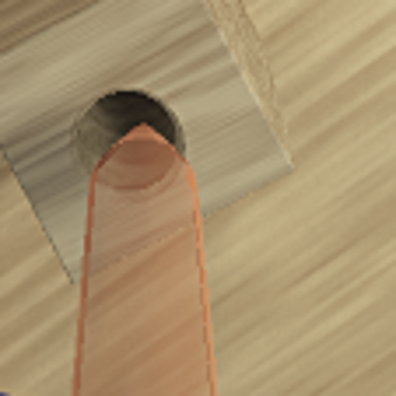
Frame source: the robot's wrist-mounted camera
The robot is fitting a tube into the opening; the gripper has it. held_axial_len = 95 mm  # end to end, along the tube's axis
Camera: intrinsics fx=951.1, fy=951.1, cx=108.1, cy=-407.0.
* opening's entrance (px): (126,145)
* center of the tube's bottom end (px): (143,137)
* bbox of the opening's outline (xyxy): [76, 94, 177, 196]
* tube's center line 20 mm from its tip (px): (143,219)
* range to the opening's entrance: 17.9 cm
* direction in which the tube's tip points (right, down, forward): [0.03, 0.01, 1.00]
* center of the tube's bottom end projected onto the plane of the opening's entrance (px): (143,125)
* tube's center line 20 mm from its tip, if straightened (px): (142,218)
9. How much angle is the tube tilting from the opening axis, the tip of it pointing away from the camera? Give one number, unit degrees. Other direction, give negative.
0
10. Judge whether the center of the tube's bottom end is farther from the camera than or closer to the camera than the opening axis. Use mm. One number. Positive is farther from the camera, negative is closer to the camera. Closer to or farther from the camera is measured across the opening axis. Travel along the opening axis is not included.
-3.3
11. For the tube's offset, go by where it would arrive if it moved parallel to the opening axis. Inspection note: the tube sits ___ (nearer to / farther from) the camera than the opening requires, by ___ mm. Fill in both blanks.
Nearer to, 3.3 mm
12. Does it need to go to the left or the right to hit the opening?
left
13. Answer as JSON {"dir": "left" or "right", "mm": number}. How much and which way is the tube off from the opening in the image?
{"dir": "right", "mm": 2.6}
